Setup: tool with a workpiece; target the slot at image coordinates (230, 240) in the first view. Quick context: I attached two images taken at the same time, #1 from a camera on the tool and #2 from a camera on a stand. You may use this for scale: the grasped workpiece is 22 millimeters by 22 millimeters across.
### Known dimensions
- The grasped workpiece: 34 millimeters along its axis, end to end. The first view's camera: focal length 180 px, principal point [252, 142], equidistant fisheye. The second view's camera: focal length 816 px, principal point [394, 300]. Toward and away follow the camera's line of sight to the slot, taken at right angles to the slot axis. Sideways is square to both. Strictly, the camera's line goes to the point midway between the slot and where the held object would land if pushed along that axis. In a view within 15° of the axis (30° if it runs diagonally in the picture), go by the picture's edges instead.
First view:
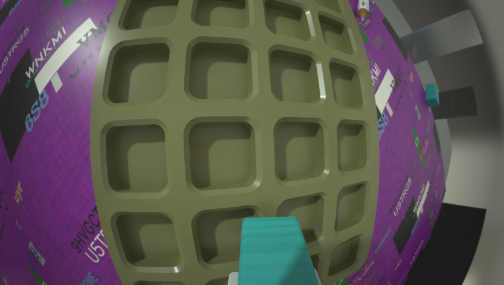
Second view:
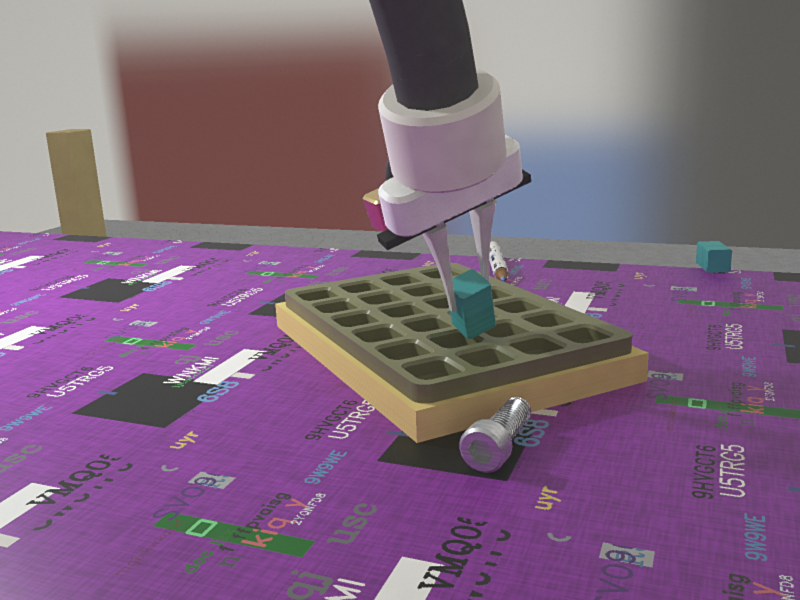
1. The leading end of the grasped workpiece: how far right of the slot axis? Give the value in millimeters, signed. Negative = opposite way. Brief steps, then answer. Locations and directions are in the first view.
Leading end at [269, 236], slot at [230, 240]
Gap along the axis ≈ 5.9 mm
Pushed straight in, it lands at [264, 230]
Its miss has a component of 33.9 px right
Scale that way ≈ 2.27 px/mm
Offset = 33.9 / 2.27 = 14.9 mm
=> +14.9
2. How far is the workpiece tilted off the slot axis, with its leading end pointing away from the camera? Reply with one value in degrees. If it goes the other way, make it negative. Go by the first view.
-8
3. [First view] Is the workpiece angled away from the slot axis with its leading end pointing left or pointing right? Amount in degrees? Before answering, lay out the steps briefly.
Leading end at [269, 236]
20 mm back along its center line: [273, 275]
If it were straight, that would be at [292, 261]
The difference has a component of 23.0 px left
At about 3.0 px/mm, that's 23.0 / 3.0 = 7.7 mm
Its rear end leans asin(7.7 / 20) = 23° that way, so its leading end points right
=> Right, 23 deg
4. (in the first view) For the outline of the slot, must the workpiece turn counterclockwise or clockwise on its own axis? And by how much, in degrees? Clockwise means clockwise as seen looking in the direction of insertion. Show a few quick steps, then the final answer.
Across its leading end, its midline runs from [243, 236] to [294, 234]
Matched to the slot, that would run from [243, 236] to [294, 234]
So it's rolled about 0°
=> 0 deg
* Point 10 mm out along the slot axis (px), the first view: [235, 252]
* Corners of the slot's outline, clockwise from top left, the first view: [194, 215], [259, 207], [261, 258], [203, 267]
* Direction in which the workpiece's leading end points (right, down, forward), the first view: [0.00, -0.27, 0.96]
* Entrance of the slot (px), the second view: [455, 338]
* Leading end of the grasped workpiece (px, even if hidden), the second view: [473, 324]
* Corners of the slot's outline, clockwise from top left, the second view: [426, 336], [462, 328], [484, 340], [447, 348]
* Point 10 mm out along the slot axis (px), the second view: [454, 323]
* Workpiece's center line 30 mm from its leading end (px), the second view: [468, 288]
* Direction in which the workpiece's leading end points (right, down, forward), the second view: [0.18, 0.76, 0.63]
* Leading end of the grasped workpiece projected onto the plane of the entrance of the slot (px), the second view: [474, 332]
